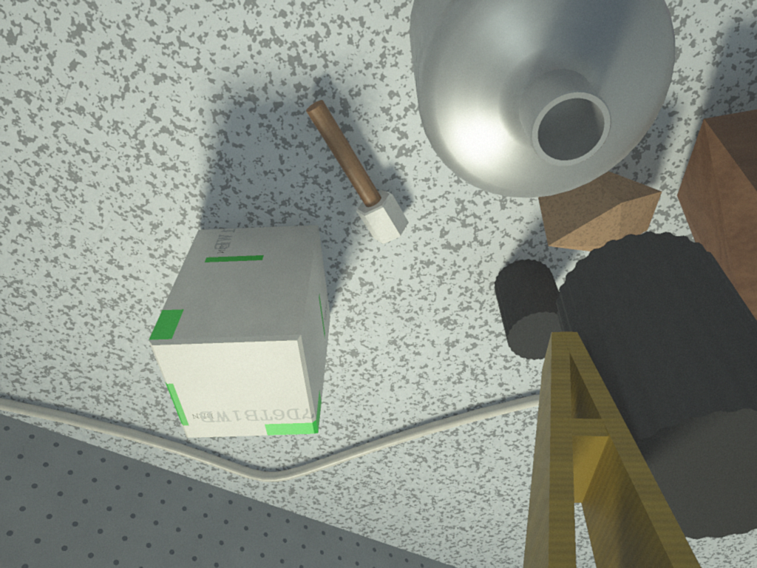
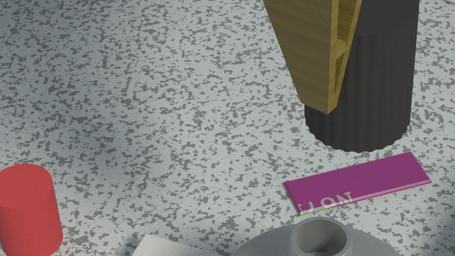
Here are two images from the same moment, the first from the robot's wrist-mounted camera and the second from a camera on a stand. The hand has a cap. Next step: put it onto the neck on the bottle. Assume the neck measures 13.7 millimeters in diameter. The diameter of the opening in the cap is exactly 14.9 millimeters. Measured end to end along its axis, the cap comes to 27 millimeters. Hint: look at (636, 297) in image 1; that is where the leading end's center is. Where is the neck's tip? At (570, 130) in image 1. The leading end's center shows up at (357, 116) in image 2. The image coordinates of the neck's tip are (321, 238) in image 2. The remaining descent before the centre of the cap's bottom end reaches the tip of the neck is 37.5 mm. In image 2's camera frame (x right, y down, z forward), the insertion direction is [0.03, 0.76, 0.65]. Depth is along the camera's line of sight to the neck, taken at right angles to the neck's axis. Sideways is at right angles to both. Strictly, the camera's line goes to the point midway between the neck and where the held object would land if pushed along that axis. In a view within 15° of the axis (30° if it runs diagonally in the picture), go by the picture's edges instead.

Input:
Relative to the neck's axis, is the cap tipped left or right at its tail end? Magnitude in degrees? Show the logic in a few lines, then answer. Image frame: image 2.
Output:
Leading end at (357, 116)
20 mm back along its center line: (359, 32)
If it were straight, that would be at (363, 29)
The difference has a component of 3.6 px left
At about 5.69 px/mm, that's 3.6 / 5.69 = 0.6 mm
Its tail end leans asin(0.6 / 20) = 2° that way, so its leading end points right
=> 2 degrees left
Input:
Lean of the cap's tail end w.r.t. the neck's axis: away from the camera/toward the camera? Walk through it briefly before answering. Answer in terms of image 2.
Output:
Leading end at (357, 116)
20 mm back along its center line: (359, 32)
If it were straight, that would be at (363, 29)
The difference has a component of 3.3 px toward the camera
At about 3.24 px/mm, that's 3.3 / 3.24 = 1.0 mm
Its tail end leans asin(1.0 / 20) = 3° that way, so its leading end points away from the camera
=> Toward
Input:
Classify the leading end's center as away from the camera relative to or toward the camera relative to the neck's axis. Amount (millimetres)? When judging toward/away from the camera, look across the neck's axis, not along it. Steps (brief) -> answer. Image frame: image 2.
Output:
Image 2: leading end at (357, 116), neck at (321, 238)
Image 1: leading end at (636, 297), neck at (570, 130)
Let g be the gap along the axis, d the offset away from image 2's camera, and s the offset to the right in image 2
s ≈ 5.8 mm
In image 2 it looks 23.5 mm out along the axis: 0.69 g + 0.73 d - 0.01 s = 23.5
In image 1 it looks -3.9 mm across the axis (right is positive): 0.99 d - 0.16 s = -3.9
Solving: g = 37.3 mm, d = -3.0 mm
=> 3.0 mm toward
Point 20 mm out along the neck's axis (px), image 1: (605, 186)
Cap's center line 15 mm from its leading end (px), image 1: (675, 384)
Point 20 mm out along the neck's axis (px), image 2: (324, 170)
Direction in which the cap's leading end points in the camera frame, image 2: [0.07, 0.73, 0.68]
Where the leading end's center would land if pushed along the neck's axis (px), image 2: (347, 250)
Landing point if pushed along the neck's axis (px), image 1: (564, 165)
